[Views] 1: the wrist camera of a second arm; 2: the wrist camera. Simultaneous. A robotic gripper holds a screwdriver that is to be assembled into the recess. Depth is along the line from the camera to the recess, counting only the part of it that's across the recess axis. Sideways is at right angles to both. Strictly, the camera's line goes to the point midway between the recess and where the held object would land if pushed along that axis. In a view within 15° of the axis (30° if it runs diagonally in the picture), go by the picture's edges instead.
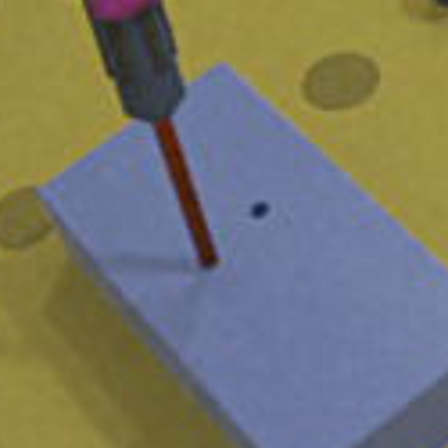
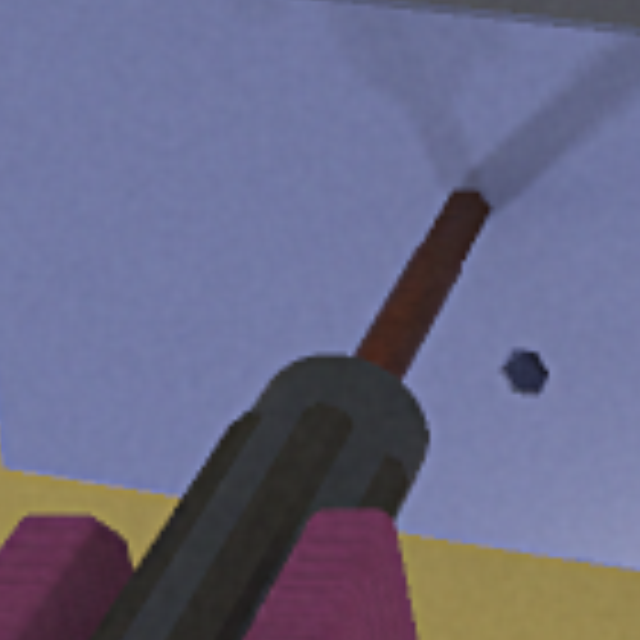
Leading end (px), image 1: (210, 263)
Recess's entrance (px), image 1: (258, 209)
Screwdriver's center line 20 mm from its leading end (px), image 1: (179, 173)
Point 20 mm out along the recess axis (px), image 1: (233, 140)
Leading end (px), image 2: (468, 207)
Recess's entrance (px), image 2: (524, 371)
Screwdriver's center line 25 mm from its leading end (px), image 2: (384, 356)
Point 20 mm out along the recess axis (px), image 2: (396, 463)
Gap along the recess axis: 0.5 mm
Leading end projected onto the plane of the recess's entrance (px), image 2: (472, 205)
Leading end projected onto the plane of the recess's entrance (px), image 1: (211, 265)
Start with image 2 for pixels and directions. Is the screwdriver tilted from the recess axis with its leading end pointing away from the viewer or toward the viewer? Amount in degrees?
8° away
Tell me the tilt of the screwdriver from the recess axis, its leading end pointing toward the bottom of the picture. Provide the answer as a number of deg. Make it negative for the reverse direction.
-15
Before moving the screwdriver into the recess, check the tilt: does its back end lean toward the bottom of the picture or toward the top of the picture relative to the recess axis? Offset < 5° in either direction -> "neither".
Down
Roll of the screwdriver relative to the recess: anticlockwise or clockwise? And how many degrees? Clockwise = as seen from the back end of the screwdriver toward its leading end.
Can't tell exactly from this view: somewhere between 15° clockwise and 13° anticlockwise. A closer look or another angle would help.
